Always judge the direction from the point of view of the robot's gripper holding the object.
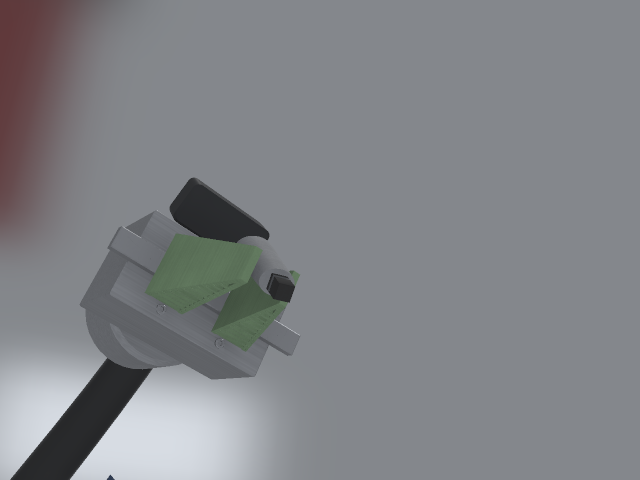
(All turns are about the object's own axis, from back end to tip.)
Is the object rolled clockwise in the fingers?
Yes
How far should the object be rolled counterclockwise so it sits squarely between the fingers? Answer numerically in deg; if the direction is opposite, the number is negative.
17
